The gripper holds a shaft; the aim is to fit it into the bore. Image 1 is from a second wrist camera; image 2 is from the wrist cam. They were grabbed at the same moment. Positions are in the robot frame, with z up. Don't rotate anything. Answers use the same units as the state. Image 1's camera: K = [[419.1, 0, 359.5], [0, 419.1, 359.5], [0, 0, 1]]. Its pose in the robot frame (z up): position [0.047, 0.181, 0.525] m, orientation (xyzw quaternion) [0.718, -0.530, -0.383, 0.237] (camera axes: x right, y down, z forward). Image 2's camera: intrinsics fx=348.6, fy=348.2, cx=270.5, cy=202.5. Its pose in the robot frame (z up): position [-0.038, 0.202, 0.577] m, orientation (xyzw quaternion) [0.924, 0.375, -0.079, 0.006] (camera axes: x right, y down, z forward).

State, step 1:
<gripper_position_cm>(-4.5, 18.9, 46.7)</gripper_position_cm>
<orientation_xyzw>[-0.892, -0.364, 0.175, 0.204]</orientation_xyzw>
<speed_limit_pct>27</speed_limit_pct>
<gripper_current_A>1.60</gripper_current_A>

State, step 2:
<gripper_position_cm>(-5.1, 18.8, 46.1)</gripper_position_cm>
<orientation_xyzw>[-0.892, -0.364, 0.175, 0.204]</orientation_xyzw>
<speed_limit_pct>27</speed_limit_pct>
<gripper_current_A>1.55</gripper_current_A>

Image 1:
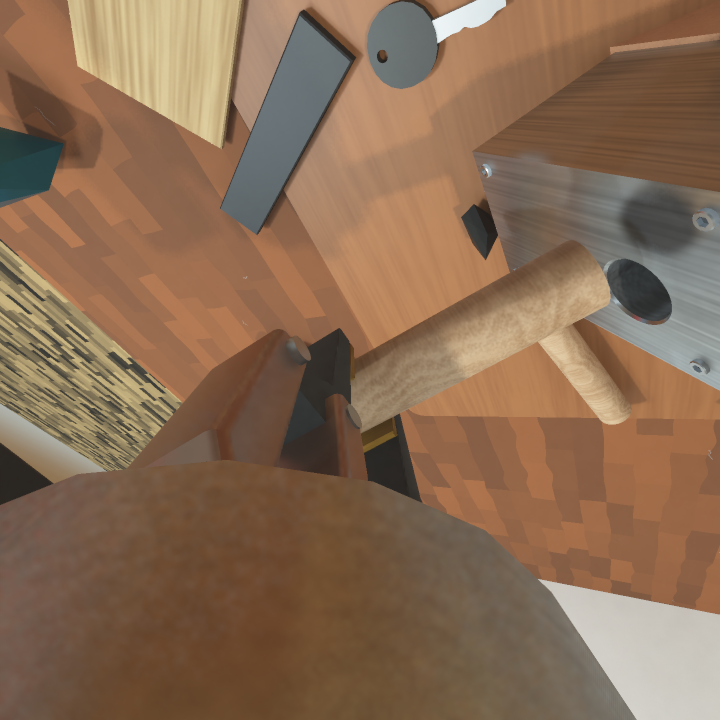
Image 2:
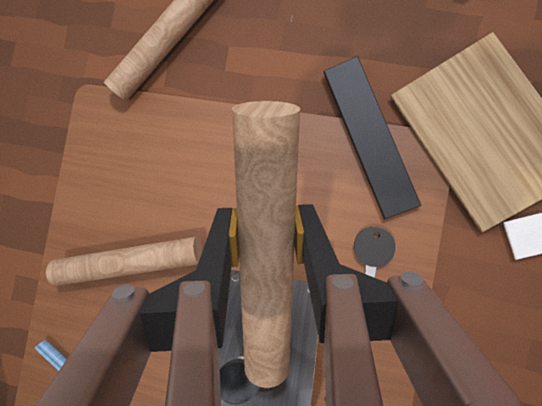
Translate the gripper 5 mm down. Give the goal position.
(-5.1, 18.8, 45.6)
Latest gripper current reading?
1.55 A
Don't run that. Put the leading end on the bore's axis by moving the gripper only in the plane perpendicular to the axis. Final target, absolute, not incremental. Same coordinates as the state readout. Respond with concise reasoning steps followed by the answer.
Now at (-5.1, 18.8, 46.1)
Move by (-0.9, -0.9, 0.2)
x: -5.1 - 0.9 = -6.0
y: 18.8 - 0.9 = 17.9
z: 46.1 + 0.2 = 46.3
Answer: (-6.0, 17.9, 46.3)
